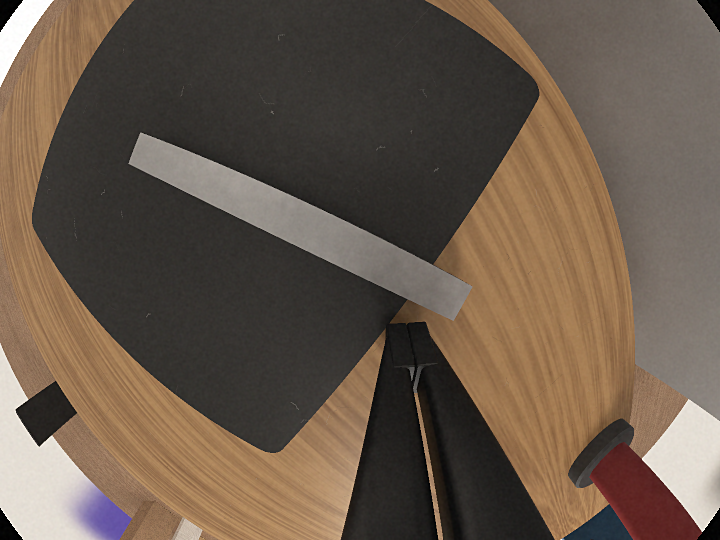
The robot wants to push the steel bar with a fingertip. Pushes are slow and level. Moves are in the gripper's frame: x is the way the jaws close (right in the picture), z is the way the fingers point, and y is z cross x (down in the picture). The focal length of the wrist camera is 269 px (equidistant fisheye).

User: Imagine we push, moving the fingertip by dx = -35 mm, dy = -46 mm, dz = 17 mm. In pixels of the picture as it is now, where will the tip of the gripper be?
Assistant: (322, 235)

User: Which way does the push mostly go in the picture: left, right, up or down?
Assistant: up

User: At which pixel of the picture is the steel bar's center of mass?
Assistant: (277, 210)

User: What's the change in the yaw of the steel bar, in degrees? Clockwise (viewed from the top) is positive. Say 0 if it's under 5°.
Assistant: -13

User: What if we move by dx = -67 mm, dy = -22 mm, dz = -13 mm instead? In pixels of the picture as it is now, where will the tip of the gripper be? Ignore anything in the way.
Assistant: (244, 325)
